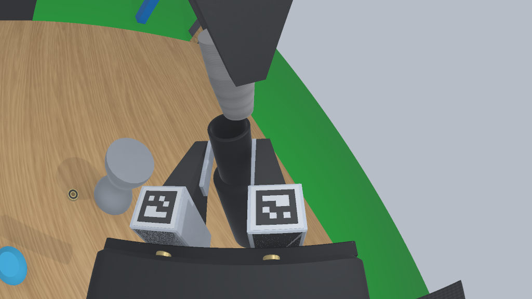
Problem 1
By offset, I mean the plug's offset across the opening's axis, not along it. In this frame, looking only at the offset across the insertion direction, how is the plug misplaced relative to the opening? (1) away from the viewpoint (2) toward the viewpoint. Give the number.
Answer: 2
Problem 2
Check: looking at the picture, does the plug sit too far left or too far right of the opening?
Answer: Too far right
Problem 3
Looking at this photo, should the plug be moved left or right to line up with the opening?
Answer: It should be moved left.
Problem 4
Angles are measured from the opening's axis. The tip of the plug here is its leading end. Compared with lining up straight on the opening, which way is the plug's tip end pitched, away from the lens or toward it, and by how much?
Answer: Away from the lens, 5°
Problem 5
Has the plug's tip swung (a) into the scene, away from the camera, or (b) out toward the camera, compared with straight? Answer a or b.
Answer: a
